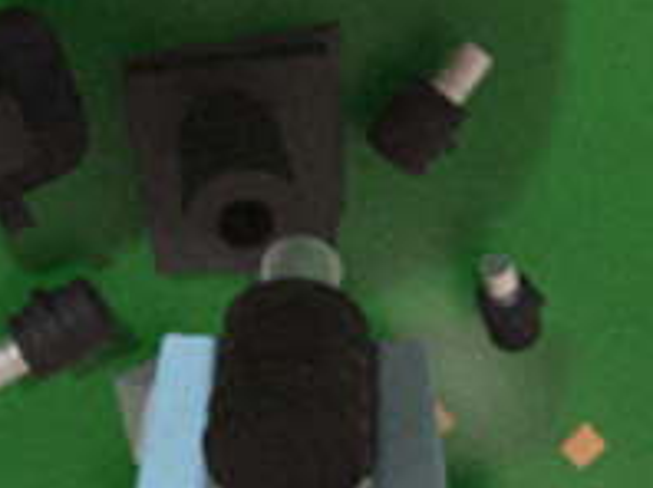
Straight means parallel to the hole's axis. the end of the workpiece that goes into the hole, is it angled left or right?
right
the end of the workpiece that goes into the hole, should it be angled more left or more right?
left
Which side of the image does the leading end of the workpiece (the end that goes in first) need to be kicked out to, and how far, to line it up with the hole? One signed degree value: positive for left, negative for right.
13.4°
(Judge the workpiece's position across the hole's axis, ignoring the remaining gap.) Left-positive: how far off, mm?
-7.3 mm
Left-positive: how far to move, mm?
7.3 mm
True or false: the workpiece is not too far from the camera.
True
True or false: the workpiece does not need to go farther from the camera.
False
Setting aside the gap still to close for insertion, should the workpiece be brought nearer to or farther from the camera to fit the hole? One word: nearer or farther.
farther
